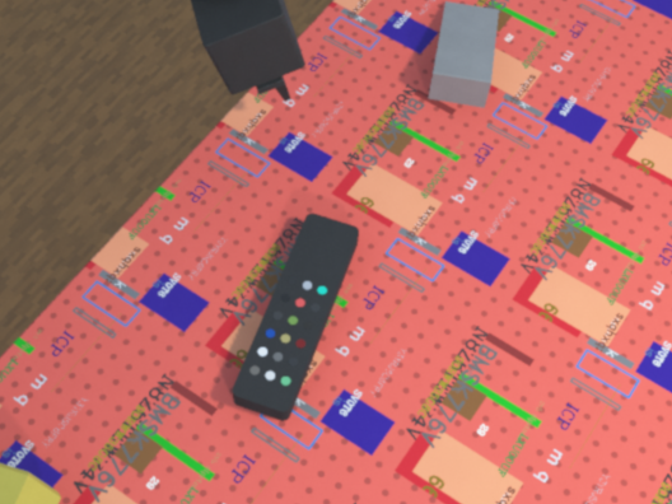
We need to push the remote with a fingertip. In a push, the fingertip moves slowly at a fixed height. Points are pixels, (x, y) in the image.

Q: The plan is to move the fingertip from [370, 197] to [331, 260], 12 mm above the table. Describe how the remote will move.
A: It slides along with almost no turn.
